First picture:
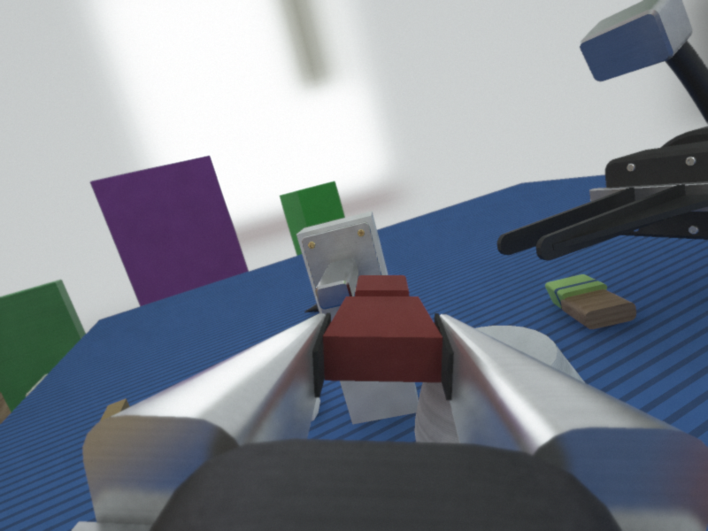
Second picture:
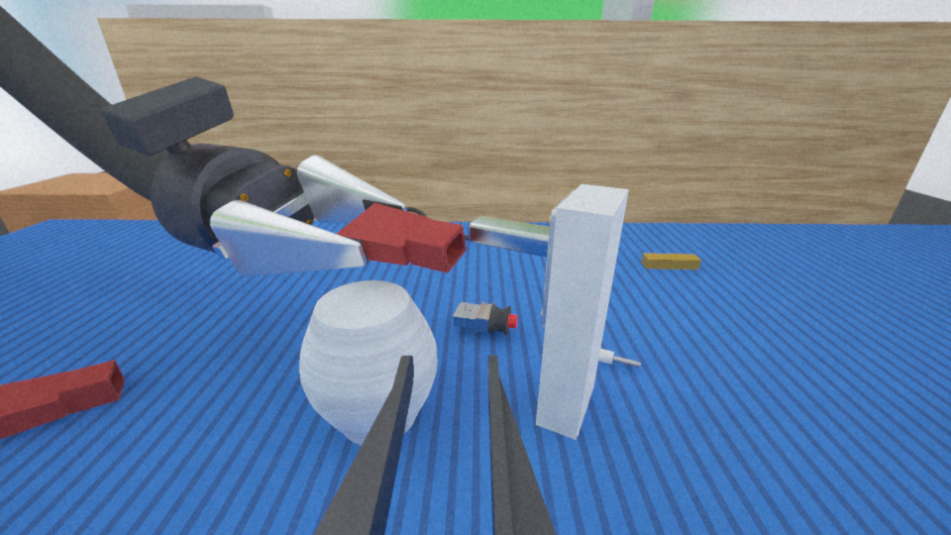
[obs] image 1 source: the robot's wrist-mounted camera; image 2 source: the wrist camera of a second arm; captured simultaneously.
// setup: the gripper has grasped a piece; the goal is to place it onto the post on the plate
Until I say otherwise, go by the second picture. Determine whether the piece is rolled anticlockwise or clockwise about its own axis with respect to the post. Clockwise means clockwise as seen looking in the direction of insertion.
Clockwise
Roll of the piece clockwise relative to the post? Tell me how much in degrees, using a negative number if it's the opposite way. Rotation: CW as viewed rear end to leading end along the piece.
13
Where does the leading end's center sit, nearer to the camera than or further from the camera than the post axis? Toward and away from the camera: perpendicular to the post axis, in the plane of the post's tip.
Nearer
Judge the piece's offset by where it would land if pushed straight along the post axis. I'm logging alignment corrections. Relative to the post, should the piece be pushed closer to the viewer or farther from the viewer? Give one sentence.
It should be pushed farther from the viewer.
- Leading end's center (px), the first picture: [382, 293]
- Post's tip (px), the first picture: [333, 295]
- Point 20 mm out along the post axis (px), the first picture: [328, 311]
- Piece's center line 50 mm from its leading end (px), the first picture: [382, 339]
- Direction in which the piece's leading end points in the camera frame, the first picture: [0.07, -0.25, 0.97]
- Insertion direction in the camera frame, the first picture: [0.07, -0.25, 0.97]
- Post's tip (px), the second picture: [474, 228]
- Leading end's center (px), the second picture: [455, 248]
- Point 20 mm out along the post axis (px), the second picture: [444, 222]
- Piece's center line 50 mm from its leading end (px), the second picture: [378, 232]
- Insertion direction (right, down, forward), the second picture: [0.89, 0.20, -0.40]
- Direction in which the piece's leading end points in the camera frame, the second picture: [0.89, 0.20, -0.40]
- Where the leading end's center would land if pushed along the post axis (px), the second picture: [455, 248]
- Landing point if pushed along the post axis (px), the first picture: [382, 293]
